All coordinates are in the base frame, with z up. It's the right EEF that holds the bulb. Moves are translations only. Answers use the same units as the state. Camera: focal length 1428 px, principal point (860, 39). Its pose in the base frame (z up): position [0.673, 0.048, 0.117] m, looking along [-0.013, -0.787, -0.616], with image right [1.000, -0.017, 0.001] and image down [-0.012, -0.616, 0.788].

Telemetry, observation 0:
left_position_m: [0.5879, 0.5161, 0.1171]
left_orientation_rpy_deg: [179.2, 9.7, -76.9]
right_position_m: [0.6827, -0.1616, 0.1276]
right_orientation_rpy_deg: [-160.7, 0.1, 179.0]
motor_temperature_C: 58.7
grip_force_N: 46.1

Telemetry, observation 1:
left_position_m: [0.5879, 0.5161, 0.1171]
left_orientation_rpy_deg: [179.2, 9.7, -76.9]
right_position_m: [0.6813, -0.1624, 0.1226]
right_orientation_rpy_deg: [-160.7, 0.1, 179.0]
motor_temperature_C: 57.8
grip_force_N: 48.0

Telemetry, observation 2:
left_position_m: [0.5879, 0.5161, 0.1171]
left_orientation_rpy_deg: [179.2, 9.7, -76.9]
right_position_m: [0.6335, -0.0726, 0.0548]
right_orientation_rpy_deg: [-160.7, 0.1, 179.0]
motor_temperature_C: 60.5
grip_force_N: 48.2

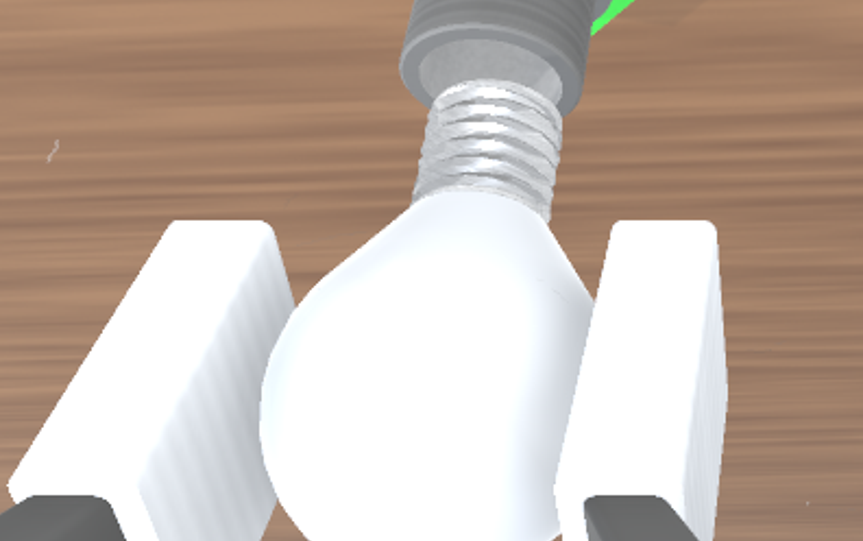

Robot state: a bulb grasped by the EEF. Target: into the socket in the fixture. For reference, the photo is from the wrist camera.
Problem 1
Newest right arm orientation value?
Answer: [-160.7, 0.1, 179.0]

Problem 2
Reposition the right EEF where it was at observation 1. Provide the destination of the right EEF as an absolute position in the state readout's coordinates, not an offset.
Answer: [0.6813, -0.1624, 0.1226]

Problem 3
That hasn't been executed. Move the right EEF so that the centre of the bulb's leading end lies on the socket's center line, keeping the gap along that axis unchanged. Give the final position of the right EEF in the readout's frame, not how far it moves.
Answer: [0.6323, -0.0720, 0.0548]
